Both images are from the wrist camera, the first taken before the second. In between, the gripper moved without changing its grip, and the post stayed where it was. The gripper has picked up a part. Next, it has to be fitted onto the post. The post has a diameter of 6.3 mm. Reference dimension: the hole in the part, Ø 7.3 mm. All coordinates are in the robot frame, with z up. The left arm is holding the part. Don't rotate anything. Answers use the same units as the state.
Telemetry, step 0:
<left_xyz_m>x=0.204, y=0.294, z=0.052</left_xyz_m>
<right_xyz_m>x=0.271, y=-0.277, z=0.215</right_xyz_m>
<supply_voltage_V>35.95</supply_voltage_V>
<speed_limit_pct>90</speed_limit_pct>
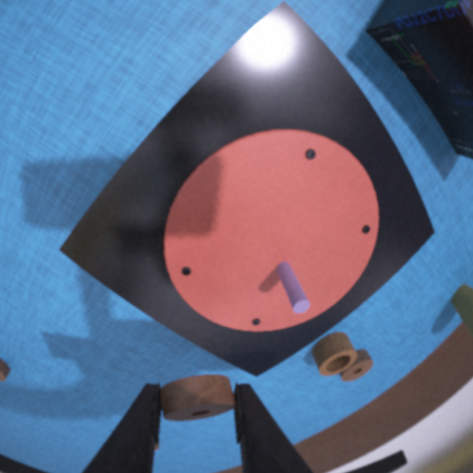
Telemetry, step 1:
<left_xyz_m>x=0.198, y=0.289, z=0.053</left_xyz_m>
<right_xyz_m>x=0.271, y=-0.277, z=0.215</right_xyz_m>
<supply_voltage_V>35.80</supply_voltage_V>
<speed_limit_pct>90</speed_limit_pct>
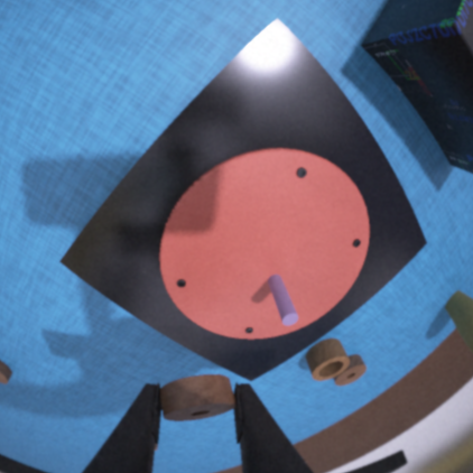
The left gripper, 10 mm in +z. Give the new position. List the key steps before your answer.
Now at x=0.198, y=0.289, z=0.053
Move by x=0.000, y=0.000, z=0.010
x: 0.198 + 0.000 = 0.198
y: 0.289 + 0.000 = 0.289
z: 0.053 + 0.010 = 0.063
So: x=0.198, y=0.289, z=0.063
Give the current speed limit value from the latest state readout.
90%
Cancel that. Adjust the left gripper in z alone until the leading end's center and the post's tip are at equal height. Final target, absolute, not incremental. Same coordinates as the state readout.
x=0.198, y=0.289, z=0.043
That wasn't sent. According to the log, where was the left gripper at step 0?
x=0.204, y=0.294, z=0.052
